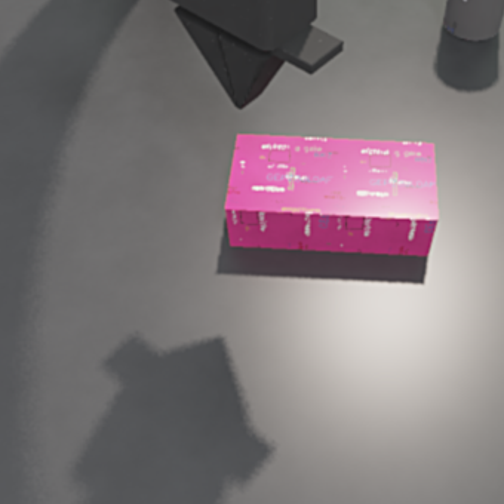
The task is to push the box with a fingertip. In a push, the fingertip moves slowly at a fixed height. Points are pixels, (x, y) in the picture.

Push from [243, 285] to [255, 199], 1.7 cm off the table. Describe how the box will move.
It slides, and turns clockwise by about 25° (seen from above).

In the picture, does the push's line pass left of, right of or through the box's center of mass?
Left of it
